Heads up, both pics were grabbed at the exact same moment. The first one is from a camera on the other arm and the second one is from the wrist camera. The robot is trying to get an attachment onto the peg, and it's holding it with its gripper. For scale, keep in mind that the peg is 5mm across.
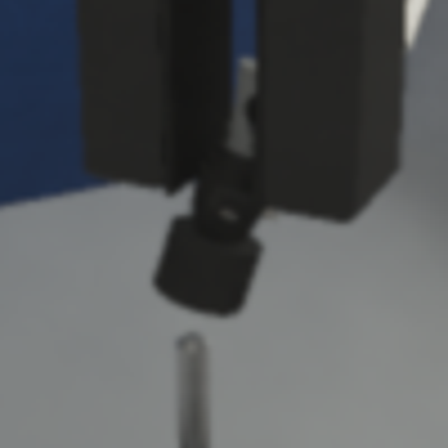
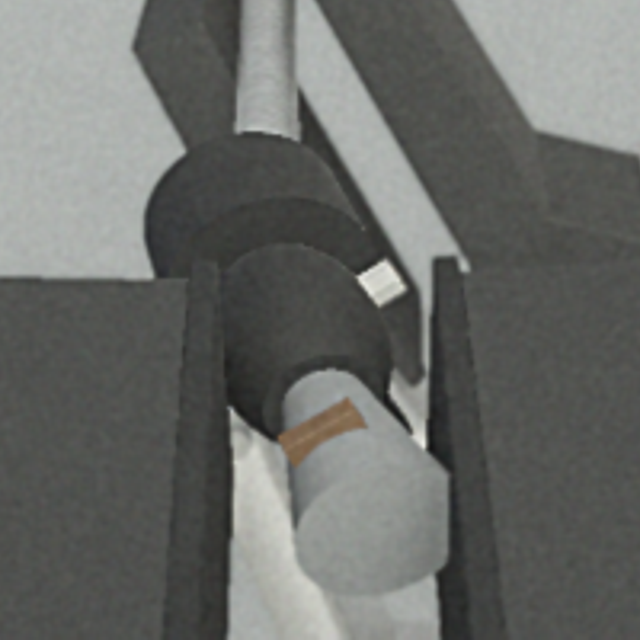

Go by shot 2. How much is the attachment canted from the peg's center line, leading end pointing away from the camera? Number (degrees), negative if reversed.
13.2

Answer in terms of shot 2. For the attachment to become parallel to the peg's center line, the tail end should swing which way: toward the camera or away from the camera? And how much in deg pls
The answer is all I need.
13.2° away

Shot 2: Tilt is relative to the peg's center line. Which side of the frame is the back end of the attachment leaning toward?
Right

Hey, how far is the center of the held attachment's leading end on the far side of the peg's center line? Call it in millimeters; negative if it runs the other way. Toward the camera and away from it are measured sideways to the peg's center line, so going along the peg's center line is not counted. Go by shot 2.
-5

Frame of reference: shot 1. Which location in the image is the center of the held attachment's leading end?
(197, 295)

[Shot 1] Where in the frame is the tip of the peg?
(192, 337)

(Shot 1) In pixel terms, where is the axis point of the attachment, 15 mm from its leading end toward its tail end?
(227, 204)

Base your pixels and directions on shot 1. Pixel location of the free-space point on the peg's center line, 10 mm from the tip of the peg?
(191, 277)

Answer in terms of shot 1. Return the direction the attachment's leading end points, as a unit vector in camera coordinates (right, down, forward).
[-0.30, 0.91, 0.30]

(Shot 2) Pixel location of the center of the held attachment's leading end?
(242, 219)

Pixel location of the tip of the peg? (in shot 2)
(265, 222)

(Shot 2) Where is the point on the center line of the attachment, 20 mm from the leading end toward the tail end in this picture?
(309, 371)

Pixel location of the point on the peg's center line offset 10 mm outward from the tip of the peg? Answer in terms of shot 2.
(263, 315)

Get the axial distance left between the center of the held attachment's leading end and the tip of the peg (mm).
5

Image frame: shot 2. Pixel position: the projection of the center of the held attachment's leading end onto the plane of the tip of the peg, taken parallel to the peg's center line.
(243, 177)

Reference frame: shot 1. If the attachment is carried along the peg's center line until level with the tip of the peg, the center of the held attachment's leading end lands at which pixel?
(197, 322)

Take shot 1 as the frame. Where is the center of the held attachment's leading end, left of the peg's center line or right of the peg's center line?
right

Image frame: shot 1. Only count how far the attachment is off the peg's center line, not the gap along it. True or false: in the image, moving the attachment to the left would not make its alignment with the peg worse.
True
